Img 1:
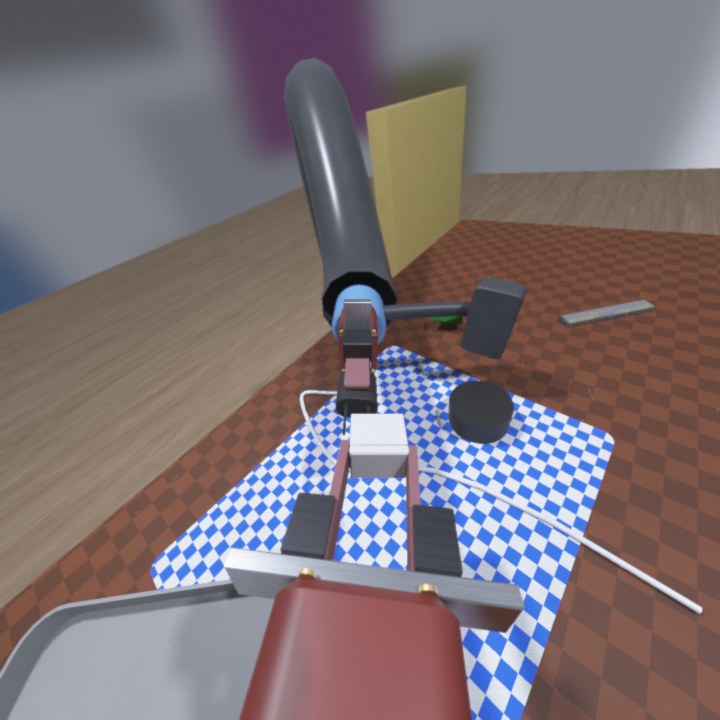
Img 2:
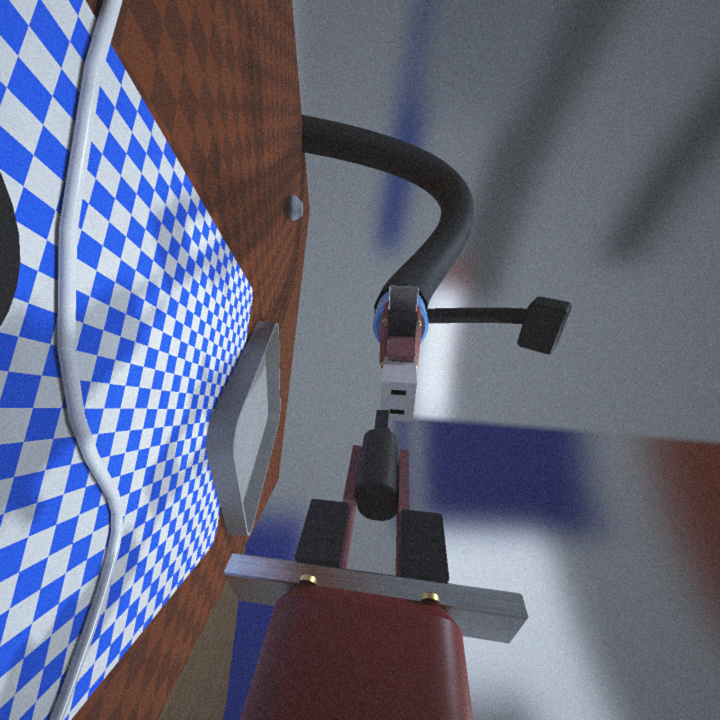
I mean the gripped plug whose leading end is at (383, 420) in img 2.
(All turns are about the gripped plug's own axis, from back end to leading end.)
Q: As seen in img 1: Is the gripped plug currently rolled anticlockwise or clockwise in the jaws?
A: Clockwise

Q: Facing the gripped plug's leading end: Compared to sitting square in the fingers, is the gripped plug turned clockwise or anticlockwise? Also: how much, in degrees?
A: Clockwise, 5°

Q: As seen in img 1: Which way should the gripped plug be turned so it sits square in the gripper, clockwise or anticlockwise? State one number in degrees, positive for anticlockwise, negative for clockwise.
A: 5

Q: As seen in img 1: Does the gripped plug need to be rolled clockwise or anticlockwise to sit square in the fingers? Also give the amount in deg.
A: Anticlockwise, 5°
